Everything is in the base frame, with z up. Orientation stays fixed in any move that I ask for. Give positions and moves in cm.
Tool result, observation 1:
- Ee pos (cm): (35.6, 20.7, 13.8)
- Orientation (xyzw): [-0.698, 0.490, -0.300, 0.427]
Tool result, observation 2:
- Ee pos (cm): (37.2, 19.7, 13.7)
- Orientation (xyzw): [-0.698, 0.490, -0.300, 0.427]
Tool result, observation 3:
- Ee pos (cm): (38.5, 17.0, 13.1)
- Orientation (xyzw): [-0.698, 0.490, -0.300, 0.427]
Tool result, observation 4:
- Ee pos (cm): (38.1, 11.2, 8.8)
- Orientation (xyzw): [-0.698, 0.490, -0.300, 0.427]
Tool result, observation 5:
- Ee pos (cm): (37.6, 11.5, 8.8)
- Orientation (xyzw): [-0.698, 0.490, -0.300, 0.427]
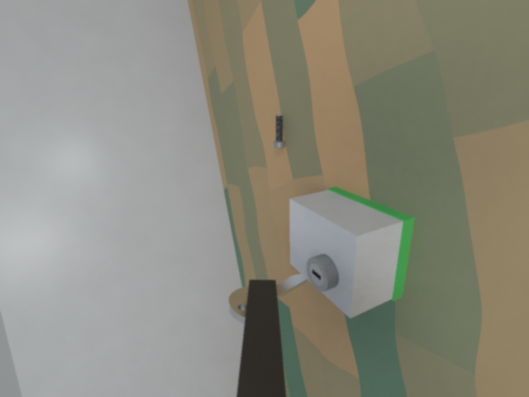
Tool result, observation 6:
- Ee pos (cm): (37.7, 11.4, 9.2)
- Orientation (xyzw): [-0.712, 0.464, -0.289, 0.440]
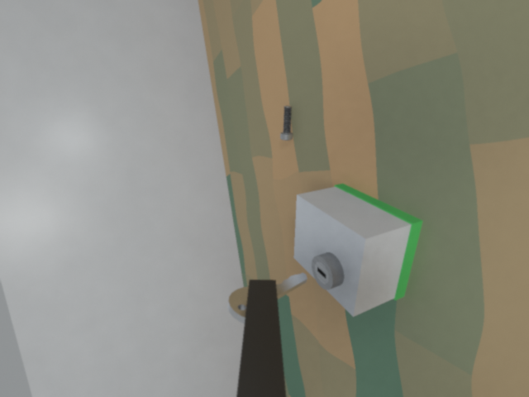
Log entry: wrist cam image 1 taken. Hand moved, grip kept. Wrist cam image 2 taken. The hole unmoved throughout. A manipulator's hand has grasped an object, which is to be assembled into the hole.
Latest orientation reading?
[-0.712, 0.464, -0.289, 0.440]
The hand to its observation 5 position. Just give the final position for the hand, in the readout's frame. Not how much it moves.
(37.6, 11.5, 8.8)
